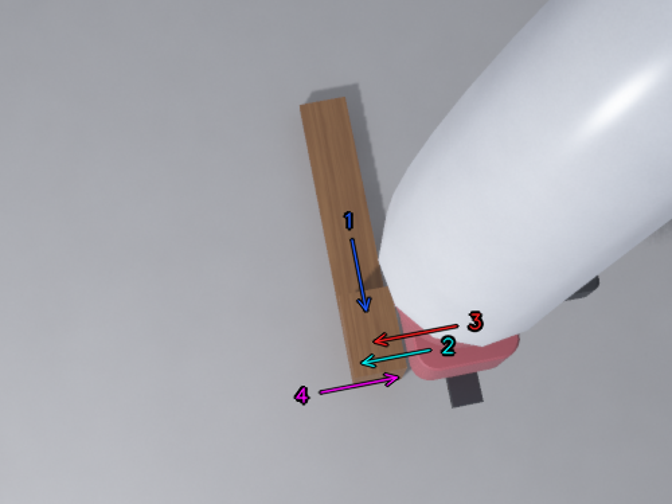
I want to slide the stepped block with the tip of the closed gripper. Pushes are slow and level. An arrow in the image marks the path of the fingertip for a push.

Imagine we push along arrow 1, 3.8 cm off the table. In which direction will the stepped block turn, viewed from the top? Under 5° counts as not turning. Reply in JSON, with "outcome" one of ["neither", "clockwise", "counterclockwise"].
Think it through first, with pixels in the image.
The push goes from (352, 239) to (366, 310).
In the image, it goes mostly down.
The center of mass is at (361, 291).
The push's line passes through the center of mass.
Pushing down, through the center of mass, slides it with almost no turn.
Answer: {"outcome": "neither"}
